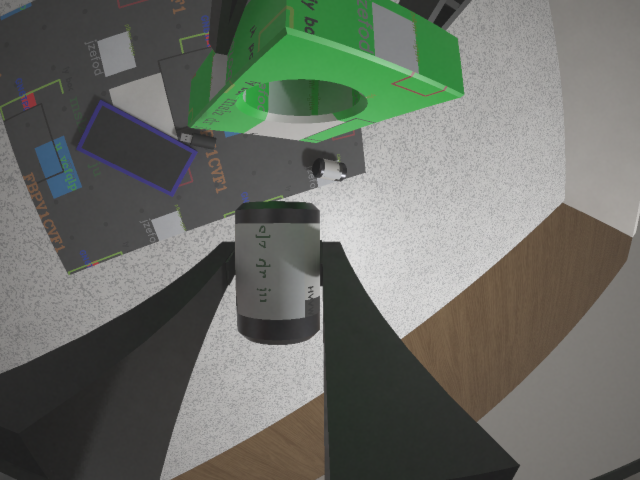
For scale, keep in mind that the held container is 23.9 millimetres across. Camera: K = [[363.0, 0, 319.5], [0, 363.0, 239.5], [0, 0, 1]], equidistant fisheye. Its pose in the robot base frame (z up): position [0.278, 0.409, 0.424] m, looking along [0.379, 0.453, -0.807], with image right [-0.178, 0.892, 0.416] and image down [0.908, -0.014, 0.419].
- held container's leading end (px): x=277, y=203
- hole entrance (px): x=301, y=105
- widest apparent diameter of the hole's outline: 118 px
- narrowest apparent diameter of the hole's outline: 39 px
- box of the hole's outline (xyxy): [242, 82, 360, 121]
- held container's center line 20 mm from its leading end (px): x=277, y=274
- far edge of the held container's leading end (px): x=278, y=206
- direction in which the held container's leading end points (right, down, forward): [0.00, -1.00, -0.03]
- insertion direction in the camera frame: [0.00, -1.00, -0.03]
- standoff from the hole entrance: 27.5 mm
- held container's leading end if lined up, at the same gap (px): x=300, y=202
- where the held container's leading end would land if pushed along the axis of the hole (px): x=278, y=110
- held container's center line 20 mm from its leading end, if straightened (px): x=277, y=274
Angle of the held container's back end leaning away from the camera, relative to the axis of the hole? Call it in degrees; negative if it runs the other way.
0
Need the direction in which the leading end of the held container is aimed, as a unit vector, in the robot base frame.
[-0.92, 0.00, -0.39]
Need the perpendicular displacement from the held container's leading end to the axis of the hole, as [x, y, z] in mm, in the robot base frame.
[-2.6, 4.2, 6.1]
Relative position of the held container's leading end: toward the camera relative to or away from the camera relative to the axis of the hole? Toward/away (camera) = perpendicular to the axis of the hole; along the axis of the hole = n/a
away
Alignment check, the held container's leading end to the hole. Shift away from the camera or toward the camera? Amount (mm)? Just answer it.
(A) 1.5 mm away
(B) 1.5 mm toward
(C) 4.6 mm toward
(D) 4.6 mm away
C
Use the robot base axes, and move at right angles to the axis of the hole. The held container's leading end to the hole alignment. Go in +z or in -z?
+z
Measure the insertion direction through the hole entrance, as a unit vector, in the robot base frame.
[-0.92, 0.00, -0.39]
